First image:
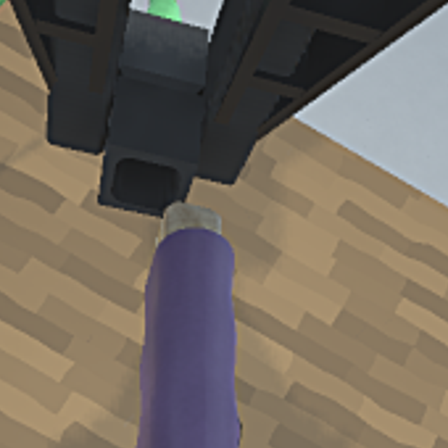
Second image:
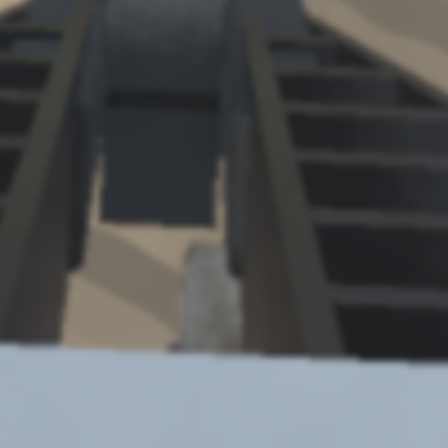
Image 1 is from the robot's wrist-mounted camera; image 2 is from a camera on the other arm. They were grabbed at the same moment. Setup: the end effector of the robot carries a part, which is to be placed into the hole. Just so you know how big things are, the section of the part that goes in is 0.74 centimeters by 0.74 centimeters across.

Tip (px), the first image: [188, 222]
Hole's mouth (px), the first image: [145, 185]
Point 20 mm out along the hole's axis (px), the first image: [130, 321]
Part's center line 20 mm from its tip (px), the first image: [186, 341]
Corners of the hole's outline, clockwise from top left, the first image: [117, 154], [184, 170], [170, 212], [108, 199]
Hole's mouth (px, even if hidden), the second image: [157, 209]
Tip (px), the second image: [219, 243]
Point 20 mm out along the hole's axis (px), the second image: [148, 425]
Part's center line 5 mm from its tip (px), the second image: [218, 299]
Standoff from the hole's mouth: 3.3 mm
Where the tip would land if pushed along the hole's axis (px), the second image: [221, 208]
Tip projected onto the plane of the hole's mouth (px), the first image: [190, 202]
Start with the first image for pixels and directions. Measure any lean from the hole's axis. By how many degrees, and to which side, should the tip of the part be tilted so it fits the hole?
2° to the right
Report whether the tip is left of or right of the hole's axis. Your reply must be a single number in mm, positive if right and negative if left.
6.0
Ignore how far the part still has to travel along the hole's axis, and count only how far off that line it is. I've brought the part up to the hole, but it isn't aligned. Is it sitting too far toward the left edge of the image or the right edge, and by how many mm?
The right edge, 6.0 mm
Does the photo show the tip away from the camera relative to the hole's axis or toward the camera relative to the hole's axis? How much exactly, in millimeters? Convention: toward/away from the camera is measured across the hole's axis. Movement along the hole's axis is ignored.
2.1 mm away
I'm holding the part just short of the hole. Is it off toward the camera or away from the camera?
It's off away from the camera.
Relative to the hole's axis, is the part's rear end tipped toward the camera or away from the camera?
Toward
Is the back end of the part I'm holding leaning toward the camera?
Yes.
